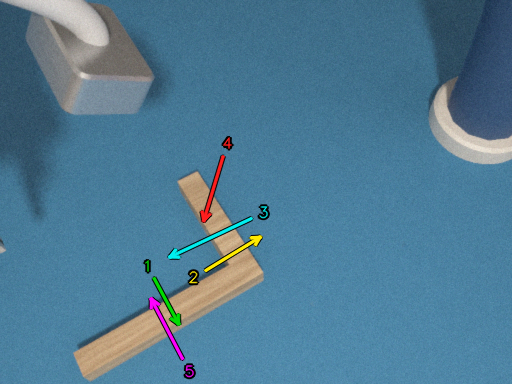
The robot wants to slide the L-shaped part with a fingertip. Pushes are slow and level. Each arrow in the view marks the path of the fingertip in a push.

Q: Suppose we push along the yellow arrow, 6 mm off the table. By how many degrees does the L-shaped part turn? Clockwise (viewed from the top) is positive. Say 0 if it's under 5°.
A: 0
